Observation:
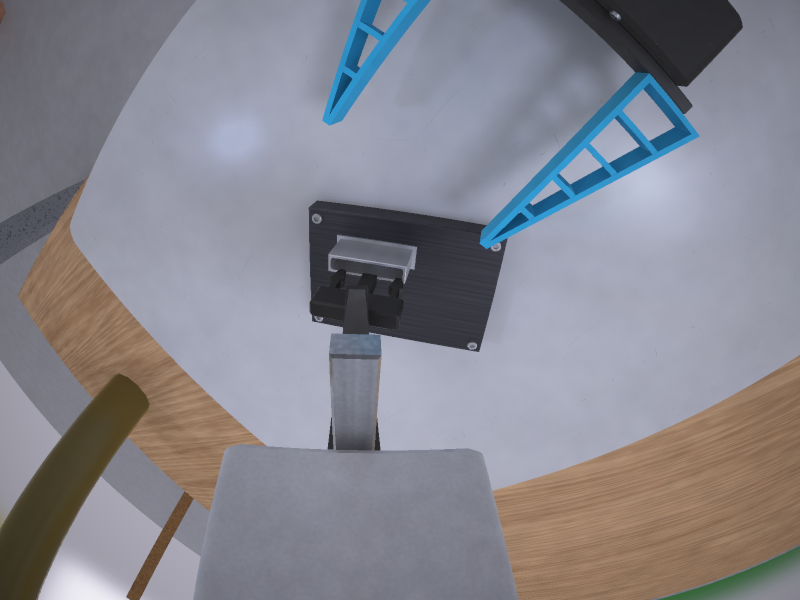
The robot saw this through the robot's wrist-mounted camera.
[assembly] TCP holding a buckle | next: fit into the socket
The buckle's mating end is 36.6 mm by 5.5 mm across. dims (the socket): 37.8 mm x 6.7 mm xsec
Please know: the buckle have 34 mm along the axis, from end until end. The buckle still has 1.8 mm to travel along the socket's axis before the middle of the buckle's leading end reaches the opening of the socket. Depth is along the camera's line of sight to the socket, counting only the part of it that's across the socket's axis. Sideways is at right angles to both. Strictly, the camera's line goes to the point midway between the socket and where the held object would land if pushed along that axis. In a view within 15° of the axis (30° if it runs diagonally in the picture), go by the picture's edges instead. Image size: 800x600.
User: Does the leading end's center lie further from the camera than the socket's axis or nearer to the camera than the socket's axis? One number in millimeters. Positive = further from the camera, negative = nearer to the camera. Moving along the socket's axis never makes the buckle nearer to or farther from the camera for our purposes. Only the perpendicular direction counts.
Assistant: +2.5
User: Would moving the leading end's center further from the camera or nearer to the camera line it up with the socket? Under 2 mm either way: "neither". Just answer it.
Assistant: Nearer
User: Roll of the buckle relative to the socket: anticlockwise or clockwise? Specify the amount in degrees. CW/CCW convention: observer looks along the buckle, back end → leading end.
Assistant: 0°
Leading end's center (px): (370, 278)
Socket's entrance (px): (366, 269)
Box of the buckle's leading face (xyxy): [338, 268, 402, 287]
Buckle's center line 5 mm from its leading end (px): (367, 283)
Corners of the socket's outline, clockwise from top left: (330, 257), (403, 269), (402, 280), (330, 269)
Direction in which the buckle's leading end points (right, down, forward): [0.16, -0.53, 0.83]
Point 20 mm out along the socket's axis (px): (355, 288)
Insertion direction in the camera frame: [0.18, -0.52, 0.83]
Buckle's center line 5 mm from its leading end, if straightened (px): (367, 283)
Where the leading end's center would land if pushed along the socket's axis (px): (371, 276)
